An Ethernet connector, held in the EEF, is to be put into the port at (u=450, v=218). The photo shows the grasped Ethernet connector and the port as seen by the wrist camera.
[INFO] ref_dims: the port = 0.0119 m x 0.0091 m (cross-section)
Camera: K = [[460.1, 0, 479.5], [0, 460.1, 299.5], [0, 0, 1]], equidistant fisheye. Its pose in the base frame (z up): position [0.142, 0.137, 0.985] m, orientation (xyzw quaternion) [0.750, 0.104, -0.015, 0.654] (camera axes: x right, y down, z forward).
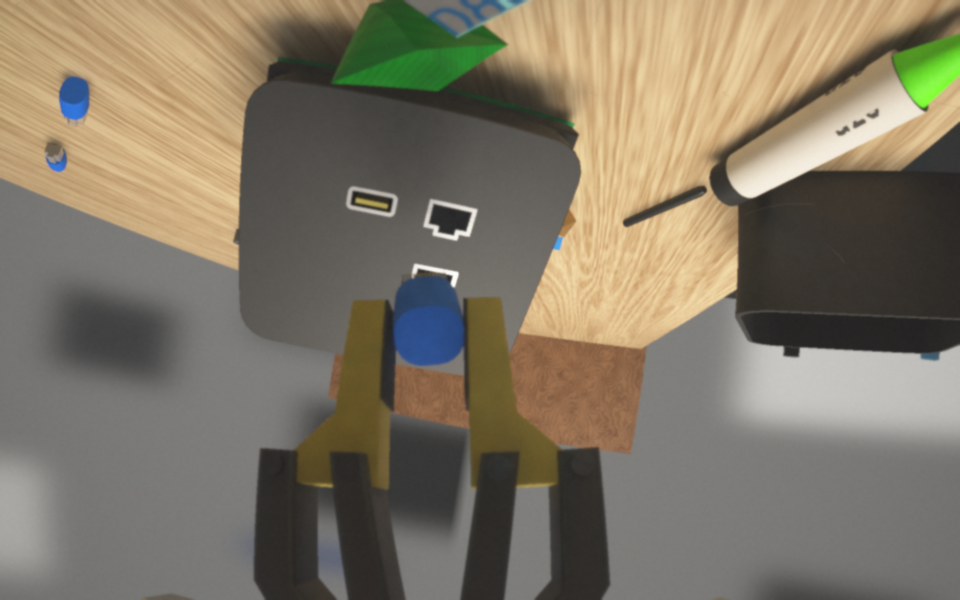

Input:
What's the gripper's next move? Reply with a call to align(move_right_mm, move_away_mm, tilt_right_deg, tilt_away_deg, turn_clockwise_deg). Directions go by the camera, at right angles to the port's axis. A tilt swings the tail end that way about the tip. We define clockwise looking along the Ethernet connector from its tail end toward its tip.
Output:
align(6.7, -10.1, -3, 16, 16)
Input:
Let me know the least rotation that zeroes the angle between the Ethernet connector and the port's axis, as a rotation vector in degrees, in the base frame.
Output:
[16, -2, 0]
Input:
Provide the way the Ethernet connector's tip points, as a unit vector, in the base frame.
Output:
[-0.09, -0.90, -0.44]
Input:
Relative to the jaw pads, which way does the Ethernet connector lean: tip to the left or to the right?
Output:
Left
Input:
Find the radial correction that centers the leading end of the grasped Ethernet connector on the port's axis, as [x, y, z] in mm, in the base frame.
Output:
[5.2, 7.1, -8.4]
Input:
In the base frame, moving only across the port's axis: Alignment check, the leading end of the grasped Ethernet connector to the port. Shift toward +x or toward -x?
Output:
+x
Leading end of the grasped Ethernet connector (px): [424, 284]
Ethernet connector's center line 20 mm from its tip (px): [427, 310]
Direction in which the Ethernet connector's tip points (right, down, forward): [-0.14, -0.33, 0.93]
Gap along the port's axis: 20.8 mm
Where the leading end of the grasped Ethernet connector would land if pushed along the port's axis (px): [427, 247]
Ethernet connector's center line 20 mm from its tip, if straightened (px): [422, 331]
